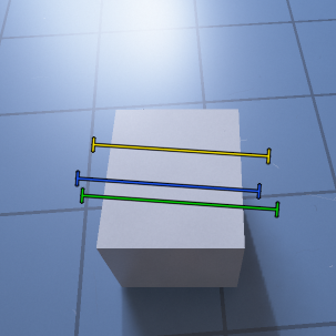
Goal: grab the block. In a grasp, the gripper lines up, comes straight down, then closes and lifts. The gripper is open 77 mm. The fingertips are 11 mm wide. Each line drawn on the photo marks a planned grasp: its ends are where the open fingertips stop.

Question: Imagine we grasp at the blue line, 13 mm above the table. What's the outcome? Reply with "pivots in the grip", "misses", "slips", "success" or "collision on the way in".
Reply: success
